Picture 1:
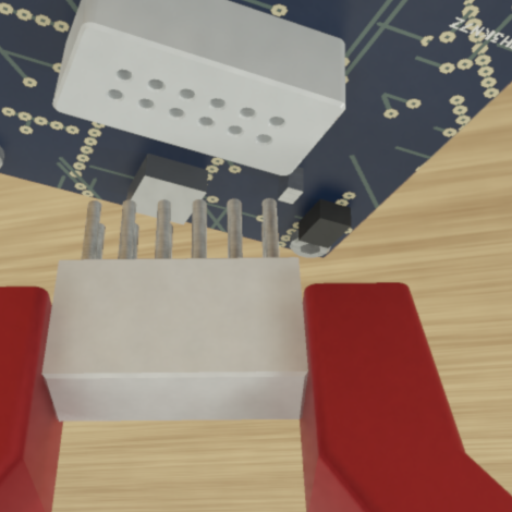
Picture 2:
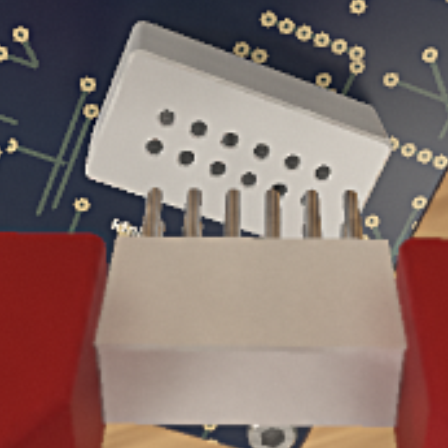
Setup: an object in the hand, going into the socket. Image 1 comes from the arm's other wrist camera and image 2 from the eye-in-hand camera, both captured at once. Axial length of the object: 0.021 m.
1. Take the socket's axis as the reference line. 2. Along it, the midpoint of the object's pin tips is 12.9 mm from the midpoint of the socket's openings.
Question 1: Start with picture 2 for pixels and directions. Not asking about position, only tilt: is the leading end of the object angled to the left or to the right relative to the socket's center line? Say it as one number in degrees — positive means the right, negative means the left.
5
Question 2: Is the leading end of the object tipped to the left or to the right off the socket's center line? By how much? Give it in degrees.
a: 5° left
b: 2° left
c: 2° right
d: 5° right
d
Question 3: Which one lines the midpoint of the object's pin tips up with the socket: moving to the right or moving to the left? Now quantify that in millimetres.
0.6 mm left
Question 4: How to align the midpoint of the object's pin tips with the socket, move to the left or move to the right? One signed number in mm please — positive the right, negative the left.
-0.6
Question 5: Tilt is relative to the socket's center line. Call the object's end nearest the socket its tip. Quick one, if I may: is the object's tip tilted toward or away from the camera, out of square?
Toward
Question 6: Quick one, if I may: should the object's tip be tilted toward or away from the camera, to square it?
Away
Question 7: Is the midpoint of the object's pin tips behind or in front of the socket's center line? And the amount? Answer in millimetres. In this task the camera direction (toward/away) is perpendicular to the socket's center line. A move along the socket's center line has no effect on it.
1.2 mm in front
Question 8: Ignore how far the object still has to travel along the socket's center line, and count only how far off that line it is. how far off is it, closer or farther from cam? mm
closer, 1.2 mm
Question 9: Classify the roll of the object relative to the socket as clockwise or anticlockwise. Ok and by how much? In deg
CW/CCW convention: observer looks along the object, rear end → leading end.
22° anticlockwise
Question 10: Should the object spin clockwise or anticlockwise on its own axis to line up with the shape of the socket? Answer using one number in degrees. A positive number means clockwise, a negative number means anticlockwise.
22
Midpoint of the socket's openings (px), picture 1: [196, 109]
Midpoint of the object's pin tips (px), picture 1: [182, 215]
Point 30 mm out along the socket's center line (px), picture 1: [169, 368]
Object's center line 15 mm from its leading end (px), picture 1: [178, 340]
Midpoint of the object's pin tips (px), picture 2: [252, 210]
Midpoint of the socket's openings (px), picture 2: [240, 160]
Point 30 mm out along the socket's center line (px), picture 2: [262, 336]
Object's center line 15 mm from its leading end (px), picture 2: [251, 330]
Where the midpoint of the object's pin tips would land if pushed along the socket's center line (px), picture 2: [244, 150]
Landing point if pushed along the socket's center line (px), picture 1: [193, 116]
